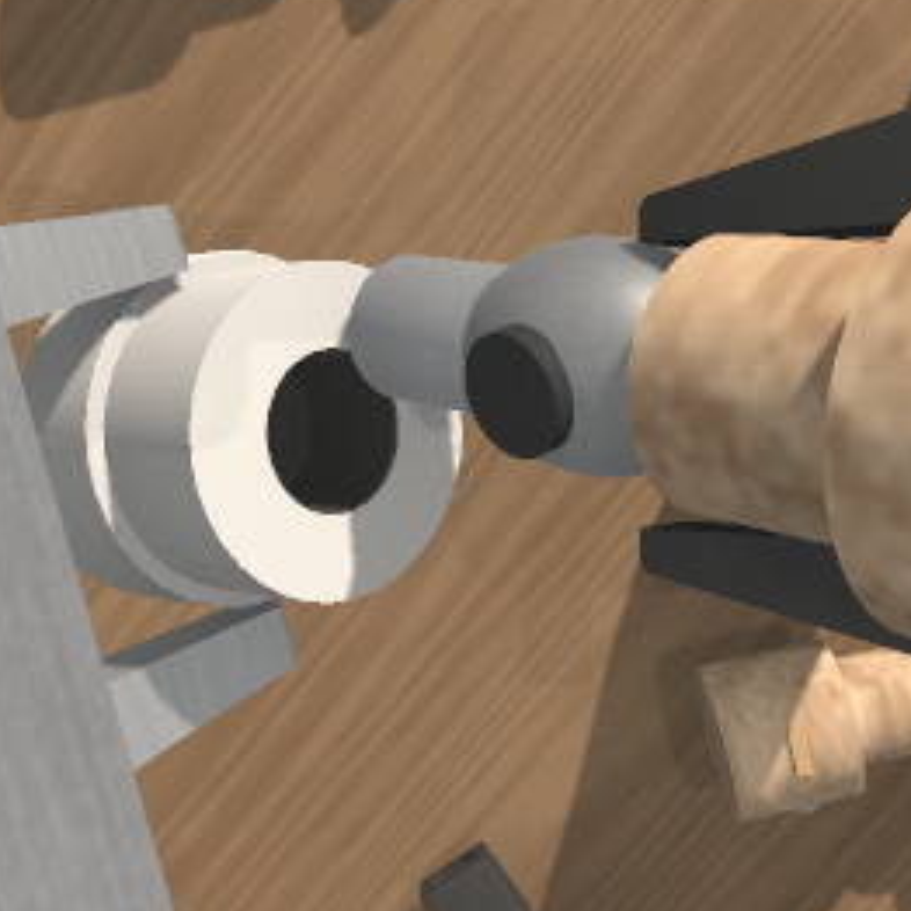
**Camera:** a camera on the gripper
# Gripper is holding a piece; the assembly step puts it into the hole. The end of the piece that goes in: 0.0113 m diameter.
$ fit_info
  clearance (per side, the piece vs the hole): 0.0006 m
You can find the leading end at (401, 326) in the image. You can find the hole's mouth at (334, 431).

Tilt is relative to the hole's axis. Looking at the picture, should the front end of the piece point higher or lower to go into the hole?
lower
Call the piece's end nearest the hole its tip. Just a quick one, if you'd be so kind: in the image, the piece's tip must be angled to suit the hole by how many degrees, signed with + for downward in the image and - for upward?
+7°
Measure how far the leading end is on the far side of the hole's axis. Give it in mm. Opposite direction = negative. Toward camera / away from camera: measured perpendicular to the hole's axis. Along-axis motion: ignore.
5.7
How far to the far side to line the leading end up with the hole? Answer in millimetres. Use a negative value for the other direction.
-5.7
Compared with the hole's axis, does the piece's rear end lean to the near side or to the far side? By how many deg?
0 degrees
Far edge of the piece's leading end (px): (452, 326)
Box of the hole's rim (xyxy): [269, 351, 395, 511]
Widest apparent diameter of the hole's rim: 160 px
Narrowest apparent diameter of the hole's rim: 126 px
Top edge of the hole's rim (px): (333, 351)
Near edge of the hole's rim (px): (269, 434)
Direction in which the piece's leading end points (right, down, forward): [-0.66, -0.15, 0.74]
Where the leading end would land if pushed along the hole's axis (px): (389, 327)
